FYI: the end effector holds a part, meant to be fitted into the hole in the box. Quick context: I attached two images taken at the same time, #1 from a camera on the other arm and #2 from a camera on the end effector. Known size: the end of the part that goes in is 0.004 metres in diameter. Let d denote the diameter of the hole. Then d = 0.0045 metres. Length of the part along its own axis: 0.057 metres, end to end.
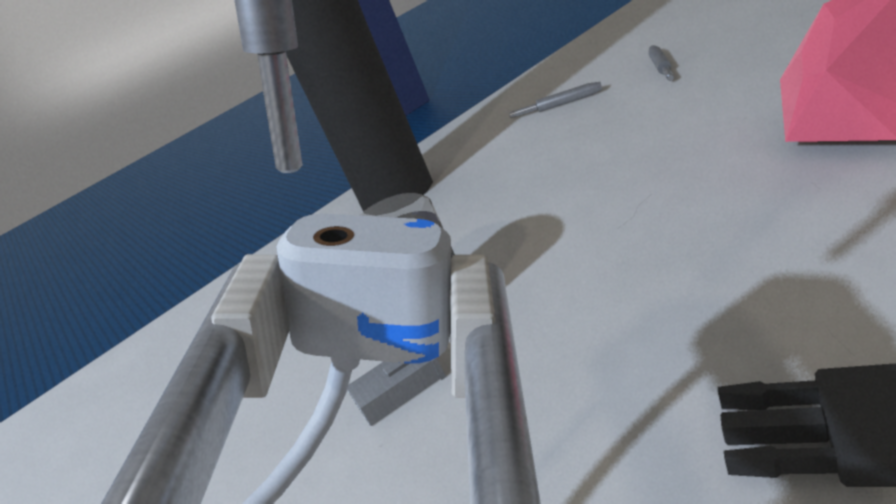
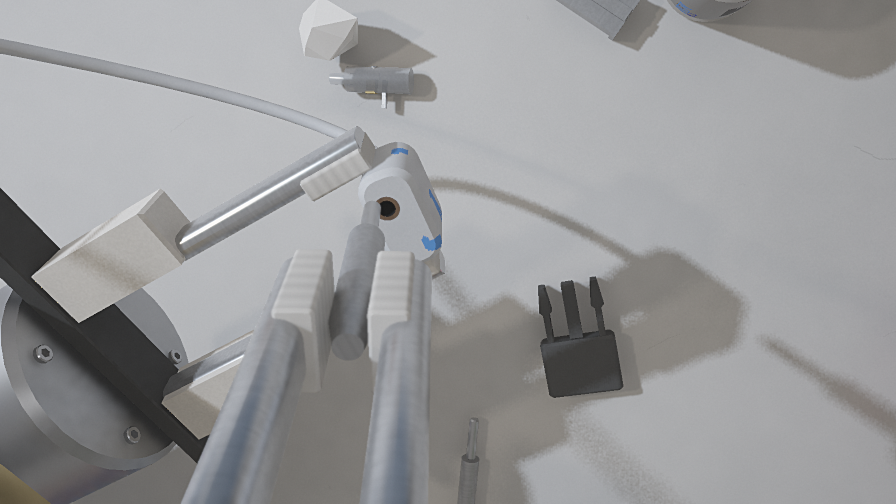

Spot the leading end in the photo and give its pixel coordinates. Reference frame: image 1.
(289, 169)
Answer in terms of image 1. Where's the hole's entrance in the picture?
(333, 235)
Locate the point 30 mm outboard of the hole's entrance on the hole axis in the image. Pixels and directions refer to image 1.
(314, 44)
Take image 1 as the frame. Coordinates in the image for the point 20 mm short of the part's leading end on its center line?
(268, 33)
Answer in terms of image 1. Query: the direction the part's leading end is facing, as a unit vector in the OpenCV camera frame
[0.04, 0.89, 0.45]
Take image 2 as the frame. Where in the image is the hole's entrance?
(386, 208)
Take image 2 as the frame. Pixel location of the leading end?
(372, 207)
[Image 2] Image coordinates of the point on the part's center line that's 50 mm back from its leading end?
(352, 323)
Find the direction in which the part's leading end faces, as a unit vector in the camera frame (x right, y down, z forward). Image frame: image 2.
[-0.03, -0.43, 0.90]
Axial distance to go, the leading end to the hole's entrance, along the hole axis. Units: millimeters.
11 mm
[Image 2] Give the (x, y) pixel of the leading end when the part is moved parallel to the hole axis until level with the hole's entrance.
(376, 188)
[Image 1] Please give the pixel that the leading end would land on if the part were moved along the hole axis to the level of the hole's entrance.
(298, 233)
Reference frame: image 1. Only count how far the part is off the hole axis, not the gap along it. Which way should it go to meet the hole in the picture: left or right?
Right
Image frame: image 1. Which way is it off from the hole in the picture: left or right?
Left
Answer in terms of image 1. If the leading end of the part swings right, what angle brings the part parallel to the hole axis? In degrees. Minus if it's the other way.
-1
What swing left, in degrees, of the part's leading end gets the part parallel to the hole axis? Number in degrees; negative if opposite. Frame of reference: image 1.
1
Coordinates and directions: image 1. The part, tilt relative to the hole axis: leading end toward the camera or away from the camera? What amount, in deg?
toward, 3°
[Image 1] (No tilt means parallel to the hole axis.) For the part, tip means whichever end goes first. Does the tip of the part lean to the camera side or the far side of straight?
It leans to the camera side, by 3°.
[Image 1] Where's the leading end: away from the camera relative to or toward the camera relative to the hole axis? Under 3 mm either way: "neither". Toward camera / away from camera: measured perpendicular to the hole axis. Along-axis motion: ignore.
neither
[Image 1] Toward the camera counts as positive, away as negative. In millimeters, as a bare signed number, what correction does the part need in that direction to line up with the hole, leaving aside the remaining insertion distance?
2
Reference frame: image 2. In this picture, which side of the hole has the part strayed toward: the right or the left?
It has strayed toward the left.
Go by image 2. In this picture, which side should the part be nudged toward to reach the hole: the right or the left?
It should be nudged toward the right.
